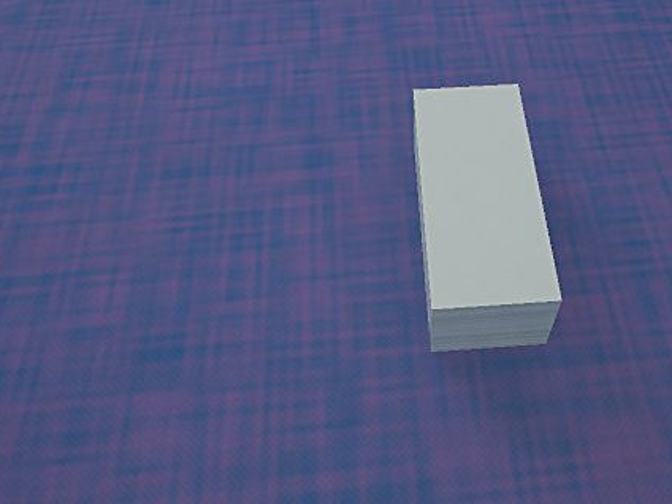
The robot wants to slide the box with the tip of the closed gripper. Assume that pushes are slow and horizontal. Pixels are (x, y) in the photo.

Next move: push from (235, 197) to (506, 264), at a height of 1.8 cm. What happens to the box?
It slides, and turns counterclockwise by about 30° (seen from above).
